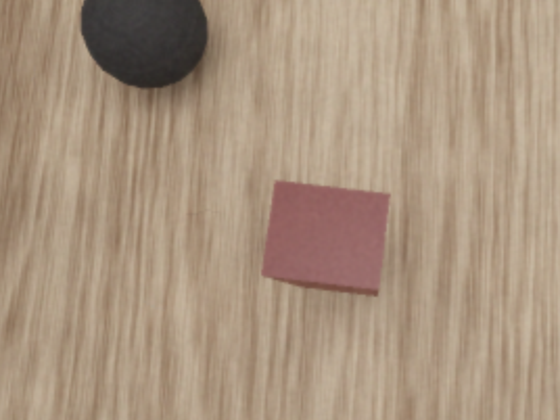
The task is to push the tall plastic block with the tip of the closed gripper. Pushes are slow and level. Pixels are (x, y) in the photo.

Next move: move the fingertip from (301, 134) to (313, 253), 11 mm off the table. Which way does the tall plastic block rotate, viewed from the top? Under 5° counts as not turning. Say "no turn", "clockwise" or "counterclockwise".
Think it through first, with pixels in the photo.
In the photo, it goes mostly down.
The center of mass is at (336, 249). Projected to the push's height, it's at (341, 258).
The push's line passes left of the center of mass.
Pushing down, left of the center of mass, turns it counterclockwise.
Answer: counterclockwise
